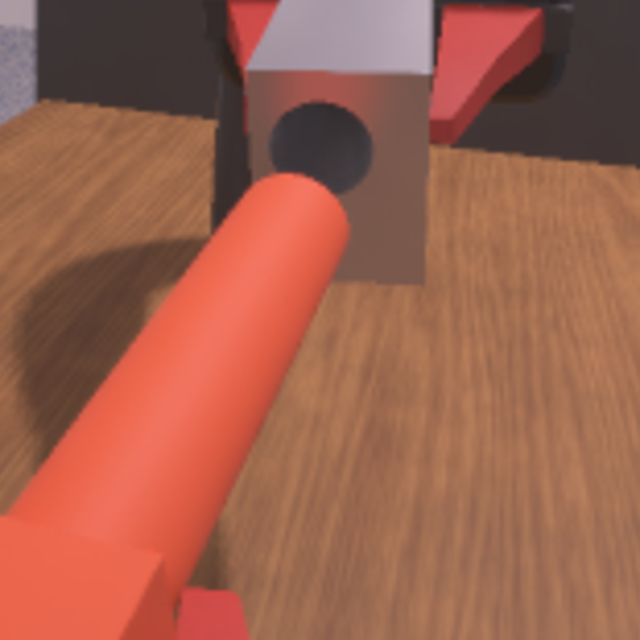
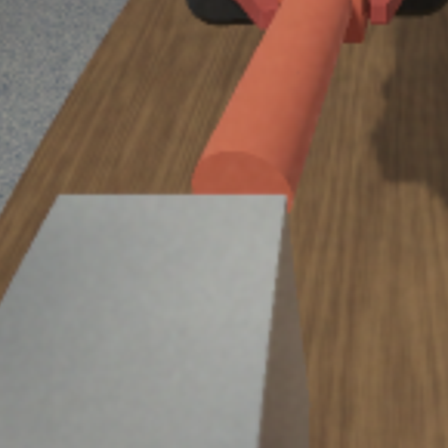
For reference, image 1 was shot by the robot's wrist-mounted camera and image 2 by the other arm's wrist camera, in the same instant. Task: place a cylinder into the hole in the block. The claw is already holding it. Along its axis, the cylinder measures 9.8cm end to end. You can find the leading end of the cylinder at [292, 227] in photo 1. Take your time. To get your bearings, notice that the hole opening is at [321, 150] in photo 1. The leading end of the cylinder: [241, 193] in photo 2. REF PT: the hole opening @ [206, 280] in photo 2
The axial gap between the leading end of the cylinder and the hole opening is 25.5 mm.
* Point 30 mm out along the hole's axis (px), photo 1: [300, 232]
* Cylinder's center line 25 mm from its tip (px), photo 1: [245, 304]
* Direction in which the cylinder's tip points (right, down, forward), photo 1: [0.17, -0.32, 0.93]
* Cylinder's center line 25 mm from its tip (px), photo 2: [271, 118]
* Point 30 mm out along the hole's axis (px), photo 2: [232, 172]
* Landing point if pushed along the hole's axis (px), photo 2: [221, 288]
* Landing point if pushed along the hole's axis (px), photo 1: [310, 158]
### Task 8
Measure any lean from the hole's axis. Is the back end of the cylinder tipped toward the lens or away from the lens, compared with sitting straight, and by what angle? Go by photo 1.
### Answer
Toward the lens, 2°
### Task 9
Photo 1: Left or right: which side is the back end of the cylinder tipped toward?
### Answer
Left
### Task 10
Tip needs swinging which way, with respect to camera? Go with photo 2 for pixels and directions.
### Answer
Toward the camera.
